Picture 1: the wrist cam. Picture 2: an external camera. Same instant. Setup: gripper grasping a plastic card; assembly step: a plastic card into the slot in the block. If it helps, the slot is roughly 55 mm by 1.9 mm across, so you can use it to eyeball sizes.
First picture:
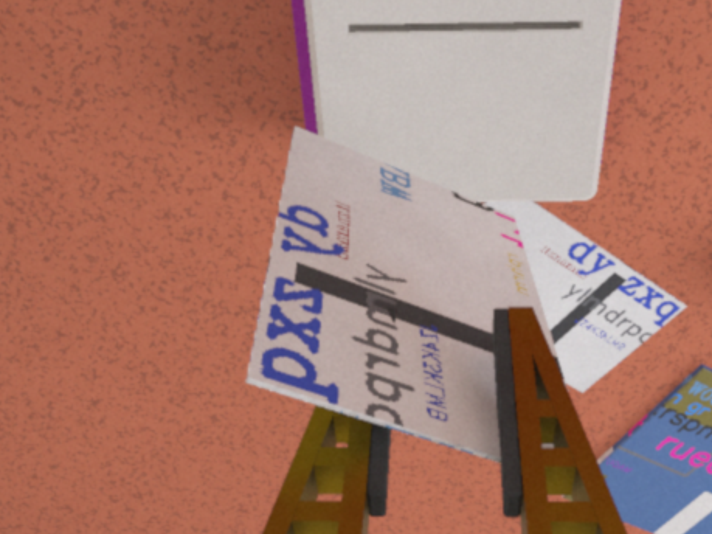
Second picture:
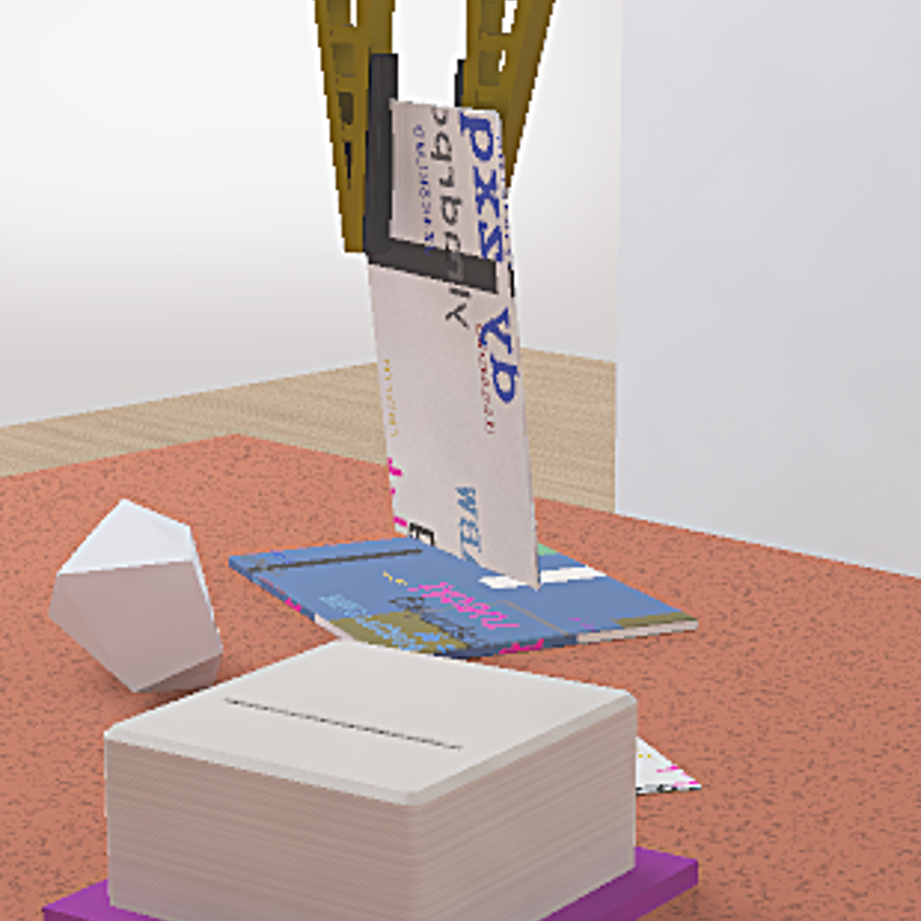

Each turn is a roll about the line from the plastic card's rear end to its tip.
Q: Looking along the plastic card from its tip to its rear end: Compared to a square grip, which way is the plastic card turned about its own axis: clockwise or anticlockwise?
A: Anticlockwise
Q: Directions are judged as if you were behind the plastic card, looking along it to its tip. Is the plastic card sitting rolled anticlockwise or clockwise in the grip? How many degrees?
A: Clockwise, 26°
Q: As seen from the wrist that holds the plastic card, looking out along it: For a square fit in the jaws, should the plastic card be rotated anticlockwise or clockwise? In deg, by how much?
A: Anticlockwise, 26°
